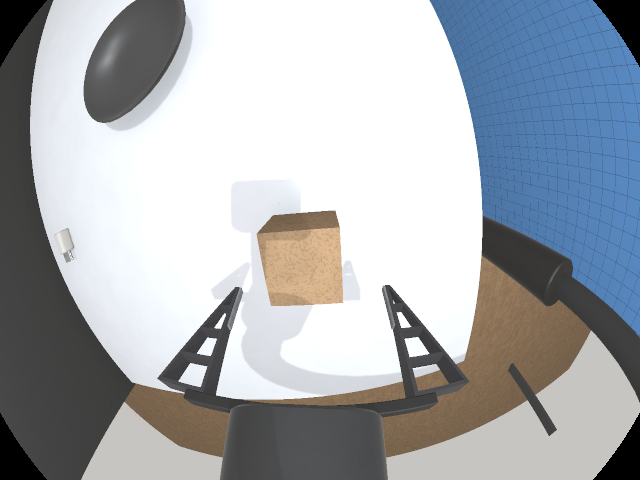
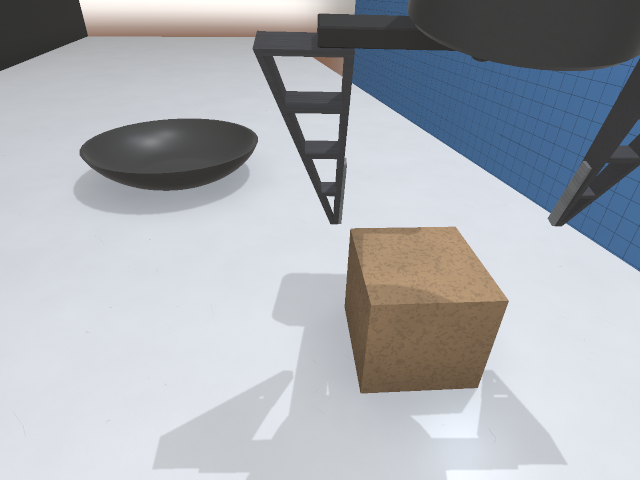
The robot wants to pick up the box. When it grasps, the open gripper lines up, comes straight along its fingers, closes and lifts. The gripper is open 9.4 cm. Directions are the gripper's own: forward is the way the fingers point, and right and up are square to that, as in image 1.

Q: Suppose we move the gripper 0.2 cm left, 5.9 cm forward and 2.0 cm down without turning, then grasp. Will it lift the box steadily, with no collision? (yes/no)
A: yes

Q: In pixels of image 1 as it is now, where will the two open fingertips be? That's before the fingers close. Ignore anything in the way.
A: [262, 258] and [363, 255]

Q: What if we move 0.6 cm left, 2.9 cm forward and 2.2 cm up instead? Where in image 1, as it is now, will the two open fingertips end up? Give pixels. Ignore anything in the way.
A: [238, 239] and [368, 235]

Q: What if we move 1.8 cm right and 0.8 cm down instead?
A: [269, 298] and [404, 294]

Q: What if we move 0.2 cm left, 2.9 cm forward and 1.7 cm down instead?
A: [254, 278] and [369, 276]

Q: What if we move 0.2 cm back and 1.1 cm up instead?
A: [237, 280] and [385, 277]

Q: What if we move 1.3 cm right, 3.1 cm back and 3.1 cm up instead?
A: [235, 292] and [428, 287]

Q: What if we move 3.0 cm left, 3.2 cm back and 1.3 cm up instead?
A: [180, 310] and [340, 317]

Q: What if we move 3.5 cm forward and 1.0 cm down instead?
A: [256, 267] and [371, 264]

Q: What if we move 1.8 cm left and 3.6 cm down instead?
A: [234, 319] and [352, 320]
